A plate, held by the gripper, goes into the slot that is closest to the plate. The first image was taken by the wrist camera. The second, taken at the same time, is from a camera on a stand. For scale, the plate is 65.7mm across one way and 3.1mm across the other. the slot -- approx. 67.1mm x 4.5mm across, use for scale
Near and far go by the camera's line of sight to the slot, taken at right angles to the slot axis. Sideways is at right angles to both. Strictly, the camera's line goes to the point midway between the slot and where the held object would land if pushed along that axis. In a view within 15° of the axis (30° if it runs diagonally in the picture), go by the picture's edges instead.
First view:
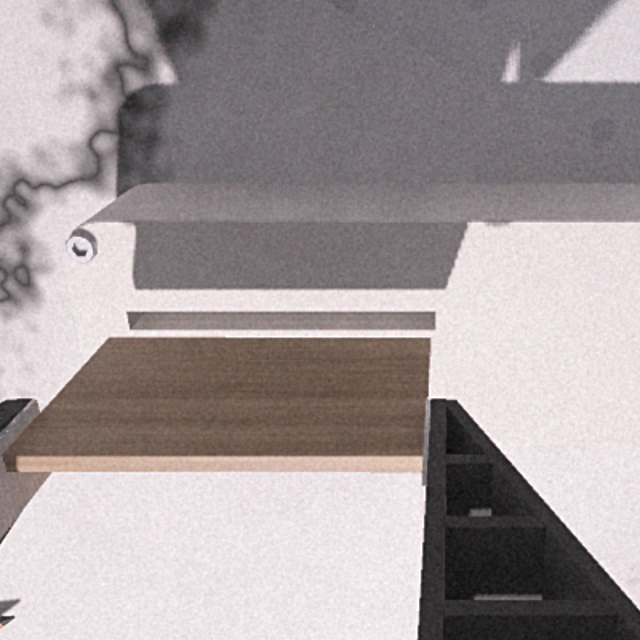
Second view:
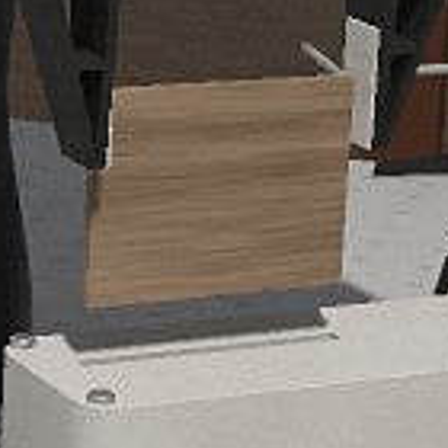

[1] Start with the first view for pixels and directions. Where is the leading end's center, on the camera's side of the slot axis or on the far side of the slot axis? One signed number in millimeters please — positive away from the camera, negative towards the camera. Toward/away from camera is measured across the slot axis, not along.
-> 0

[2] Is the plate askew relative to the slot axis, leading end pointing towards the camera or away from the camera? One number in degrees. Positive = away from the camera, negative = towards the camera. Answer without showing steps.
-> 0
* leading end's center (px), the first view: x=270, y=343
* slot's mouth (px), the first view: x=281, y=320
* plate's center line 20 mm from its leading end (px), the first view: x=251, y=384
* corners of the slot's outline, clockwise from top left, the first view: x=126, y=310, x=435, y=310, x=436, y=330, x=129, y=330
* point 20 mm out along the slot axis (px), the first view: x=265, y=356
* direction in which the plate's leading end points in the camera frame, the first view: [0.00, -0.49, 0.87]
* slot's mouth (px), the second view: x=211, y=349
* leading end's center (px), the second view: x=213, y=294
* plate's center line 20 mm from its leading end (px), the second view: x=218, y=210
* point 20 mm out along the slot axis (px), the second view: x=215, y=266
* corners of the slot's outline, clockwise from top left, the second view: x=74, y=360, x=332, y=333, x=341, y=338, x=83, y=366
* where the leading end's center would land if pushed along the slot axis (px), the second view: x=210, y=349
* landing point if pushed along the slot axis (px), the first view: x=281, y=320

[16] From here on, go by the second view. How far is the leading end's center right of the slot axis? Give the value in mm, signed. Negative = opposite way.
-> 0

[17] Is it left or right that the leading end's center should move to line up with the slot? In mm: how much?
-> 0 mm
